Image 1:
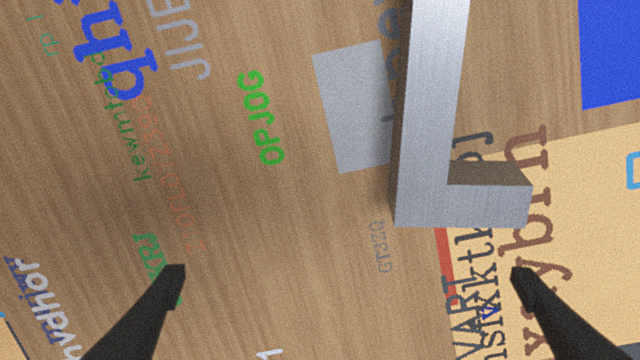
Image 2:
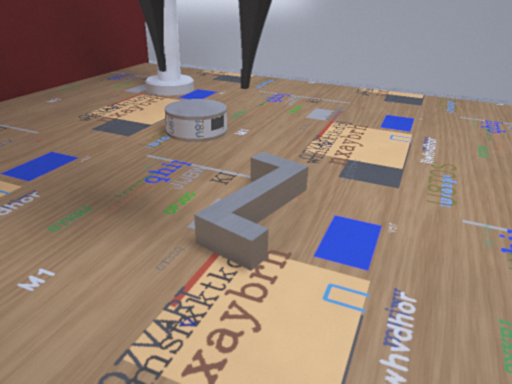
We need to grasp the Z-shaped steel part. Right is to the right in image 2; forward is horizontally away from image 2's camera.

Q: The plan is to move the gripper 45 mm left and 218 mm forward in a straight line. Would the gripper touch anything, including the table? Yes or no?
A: No
